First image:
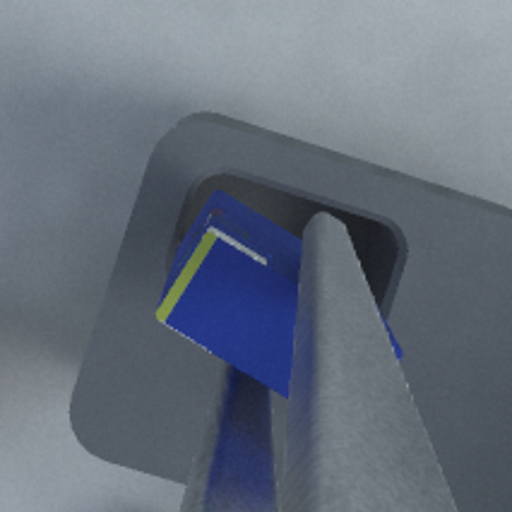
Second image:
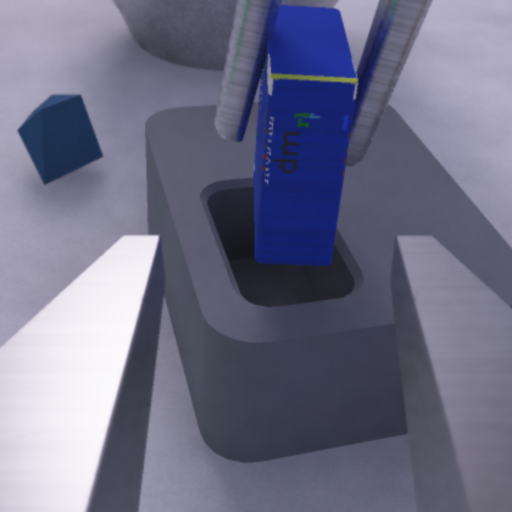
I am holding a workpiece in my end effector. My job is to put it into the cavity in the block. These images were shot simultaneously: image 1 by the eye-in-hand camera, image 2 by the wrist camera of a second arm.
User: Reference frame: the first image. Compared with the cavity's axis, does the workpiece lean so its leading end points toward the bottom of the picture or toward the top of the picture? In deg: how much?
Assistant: 0°

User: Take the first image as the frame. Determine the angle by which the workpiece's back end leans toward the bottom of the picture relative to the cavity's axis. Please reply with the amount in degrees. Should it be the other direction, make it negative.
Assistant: 0

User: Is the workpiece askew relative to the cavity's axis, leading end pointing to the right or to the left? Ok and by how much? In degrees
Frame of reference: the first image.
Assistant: 1° right

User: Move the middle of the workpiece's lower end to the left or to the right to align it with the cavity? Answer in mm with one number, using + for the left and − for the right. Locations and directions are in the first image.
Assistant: -3

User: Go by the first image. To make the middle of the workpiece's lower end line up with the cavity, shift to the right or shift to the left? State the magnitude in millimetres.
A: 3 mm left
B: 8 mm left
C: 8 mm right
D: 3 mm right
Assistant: D

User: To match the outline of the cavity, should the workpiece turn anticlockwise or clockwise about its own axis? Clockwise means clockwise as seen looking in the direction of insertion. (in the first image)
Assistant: anticlockwise

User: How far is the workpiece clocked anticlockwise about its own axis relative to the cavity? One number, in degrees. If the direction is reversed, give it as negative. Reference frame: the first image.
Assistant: -14
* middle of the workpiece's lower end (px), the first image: (270, 266)
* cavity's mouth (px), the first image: (287, 257)
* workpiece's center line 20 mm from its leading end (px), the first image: (275, 302)
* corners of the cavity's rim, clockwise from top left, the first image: (203, 166), (407, 231), (370, 346), (165, 282)
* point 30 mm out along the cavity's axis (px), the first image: (303, 308)
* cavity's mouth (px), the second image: (277, 233)
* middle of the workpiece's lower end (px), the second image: (289, 214)
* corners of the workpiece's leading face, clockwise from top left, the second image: (253, 169), (318, 173), (331, 266), (255, 263)
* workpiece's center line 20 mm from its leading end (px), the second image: (300, 116)
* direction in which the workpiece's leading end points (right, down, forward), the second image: [-0.08, 0.82, 0.57]
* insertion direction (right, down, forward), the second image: [-0.07, 0.82, 0.56]
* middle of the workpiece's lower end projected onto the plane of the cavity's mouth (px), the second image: (287, 242)
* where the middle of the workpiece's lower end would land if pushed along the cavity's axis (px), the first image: (268, 257)
